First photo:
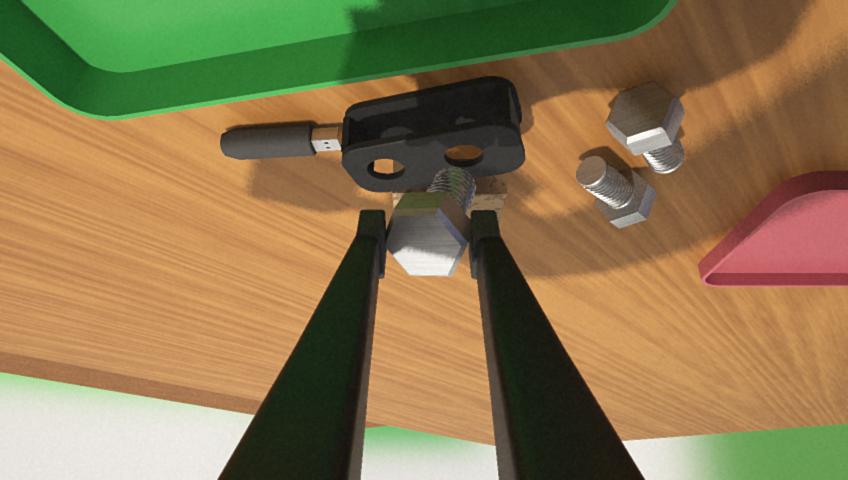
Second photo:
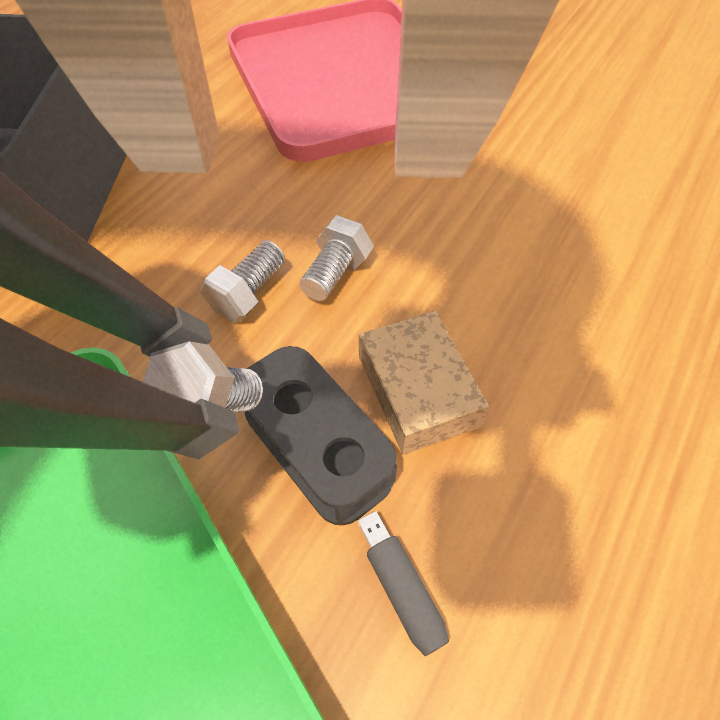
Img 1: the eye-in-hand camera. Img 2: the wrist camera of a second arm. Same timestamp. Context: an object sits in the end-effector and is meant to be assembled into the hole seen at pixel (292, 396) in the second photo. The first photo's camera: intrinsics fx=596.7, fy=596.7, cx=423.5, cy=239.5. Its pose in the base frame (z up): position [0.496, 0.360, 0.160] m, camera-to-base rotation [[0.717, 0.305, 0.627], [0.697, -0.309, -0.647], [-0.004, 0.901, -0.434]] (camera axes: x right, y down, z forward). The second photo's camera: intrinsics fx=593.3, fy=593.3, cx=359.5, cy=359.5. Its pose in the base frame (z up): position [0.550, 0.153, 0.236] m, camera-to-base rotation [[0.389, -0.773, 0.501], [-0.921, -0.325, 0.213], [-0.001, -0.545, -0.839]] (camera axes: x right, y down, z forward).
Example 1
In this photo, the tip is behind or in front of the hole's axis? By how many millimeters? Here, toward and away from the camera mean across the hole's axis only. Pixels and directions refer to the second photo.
6.2 mm in front

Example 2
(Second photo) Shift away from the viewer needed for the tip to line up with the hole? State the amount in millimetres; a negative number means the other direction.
6.2

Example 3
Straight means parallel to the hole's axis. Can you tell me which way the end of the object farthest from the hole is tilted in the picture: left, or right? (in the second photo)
Left

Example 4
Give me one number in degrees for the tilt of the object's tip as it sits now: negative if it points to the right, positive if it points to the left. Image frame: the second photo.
-27.8°

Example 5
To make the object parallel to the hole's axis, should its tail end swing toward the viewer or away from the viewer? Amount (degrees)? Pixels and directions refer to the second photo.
21.4° away

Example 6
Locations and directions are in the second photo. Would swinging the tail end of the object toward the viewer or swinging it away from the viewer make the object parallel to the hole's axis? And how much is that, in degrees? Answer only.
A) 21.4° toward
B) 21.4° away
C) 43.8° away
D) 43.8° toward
B
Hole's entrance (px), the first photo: (464, 156)
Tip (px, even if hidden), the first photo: (455, 185)
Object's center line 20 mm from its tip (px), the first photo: (440, 212)
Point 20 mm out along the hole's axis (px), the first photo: (465, 199)
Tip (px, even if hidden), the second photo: (245, 390)
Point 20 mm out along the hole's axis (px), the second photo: (287, 370)
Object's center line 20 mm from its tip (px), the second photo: (213, 388)
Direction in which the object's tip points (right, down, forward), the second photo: [0.35, 0.08, 0.93]
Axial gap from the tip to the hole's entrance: 24.1 mm
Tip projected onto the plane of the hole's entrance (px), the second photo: (255, 420)
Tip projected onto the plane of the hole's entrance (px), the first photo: (454, 130)
